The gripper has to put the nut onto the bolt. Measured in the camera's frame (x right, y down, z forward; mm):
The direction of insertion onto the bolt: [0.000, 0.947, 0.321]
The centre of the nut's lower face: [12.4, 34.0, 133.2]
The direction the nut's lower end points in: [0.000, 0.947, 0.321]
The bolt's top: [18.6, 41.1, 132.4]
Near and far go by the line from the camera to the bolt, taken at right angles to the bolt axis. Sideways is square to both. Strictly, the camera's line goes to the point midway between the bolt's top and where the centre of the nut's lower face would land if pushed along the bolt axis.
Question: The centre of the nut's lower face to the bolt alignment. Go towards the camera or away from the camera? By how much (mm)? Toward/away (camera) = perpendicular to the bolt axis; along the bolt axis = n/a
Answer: Towards, 2 mm

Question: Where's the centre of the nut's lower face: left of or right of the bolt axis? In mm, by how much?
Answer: Left, 7 mm

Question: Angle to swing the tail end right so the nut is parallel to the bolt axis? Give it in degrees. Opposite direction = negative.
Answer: 0
